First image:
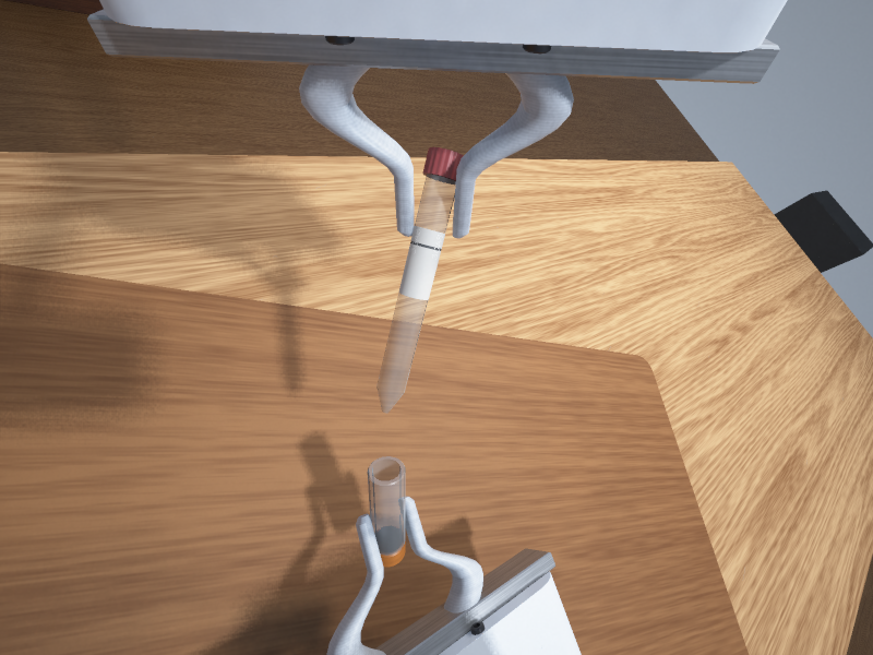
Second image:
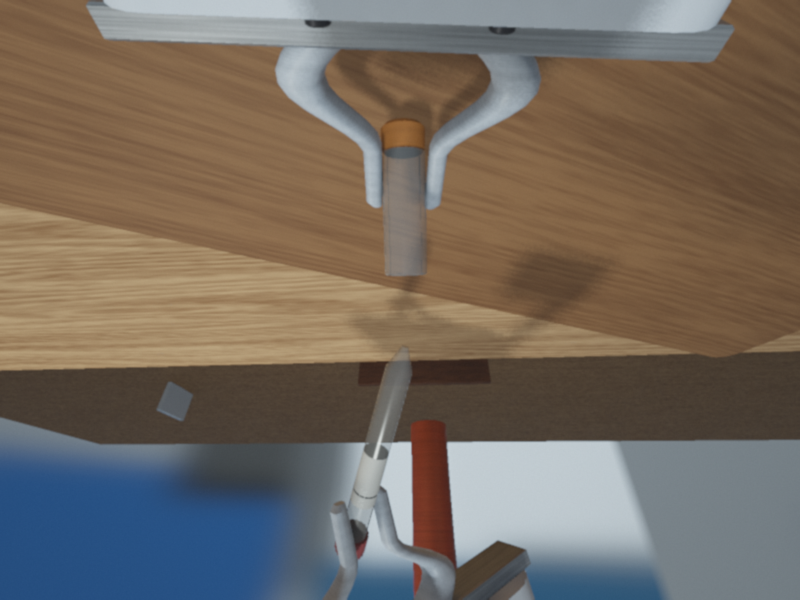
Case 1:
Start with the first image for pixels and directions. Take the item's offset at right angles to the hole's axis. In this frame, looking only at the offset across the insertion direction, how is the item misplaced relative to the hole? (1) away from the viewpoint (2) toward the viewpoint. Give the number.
1
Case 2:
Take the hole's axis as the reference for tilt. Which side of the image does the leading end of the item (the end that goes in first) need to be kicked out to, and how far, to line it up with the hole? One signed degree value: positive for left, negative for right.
-14°
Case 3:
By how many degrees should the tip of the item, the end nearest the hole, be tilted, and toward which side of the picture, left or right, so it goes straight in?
14° to the right
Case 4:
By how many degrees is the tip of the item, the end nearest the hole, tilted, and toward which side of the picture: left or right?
14° to the left
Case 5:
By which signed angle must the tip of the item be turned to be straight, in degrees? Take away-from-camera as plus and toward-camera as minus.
+9°
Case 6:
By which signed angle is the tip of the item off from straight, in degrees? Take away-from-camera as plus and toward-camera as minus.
-9°
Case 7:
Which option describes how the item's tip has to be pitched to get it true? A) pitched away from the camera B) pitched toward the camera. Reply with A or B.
A
